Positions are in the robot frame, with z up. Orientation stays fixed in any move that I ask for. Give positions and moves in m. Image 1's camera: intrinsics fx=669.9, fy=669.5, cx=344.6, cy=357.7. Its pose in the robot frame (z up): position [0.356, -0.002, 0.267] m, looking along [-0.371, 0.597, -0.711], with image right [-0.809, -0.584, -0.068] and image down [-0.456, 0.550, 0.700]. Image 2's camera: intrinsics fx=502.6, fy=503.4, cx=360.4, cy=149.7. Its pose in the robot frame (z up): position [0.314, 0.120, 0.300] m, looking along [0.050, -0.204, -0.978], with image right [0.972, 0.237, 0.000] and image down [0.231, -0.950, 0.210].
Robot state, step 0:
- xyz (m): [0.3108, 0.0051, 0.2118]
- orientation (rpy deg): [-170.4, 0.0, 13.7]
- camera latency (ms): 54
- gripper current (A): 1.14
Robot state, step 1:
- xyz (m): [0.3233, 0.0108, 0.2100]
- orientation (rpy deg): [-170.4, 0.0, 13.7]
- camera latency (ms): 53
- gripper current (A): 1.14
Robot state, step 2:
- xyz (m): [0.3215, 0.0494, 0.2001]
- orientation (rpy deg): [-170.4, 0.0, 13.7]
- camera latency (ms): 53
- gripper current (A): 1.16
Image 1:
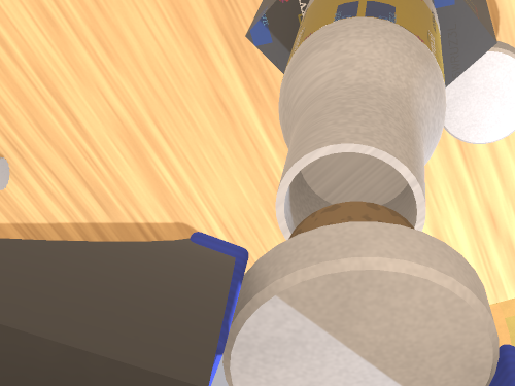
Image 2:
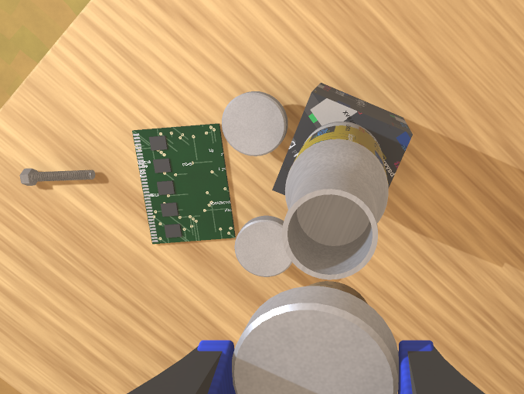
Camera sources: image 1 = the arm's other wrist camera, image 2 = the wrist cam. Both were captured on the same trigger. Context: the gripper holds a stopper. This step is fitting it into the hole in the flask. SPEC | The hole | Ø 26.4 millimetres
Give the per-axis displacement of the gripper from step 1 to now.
[-0.0018, 0.0386, -0.0099]
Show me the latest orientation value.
[-170.4, 0.0, 13.7]
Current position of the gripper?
[0.3215, 0.0494, 0.2001]
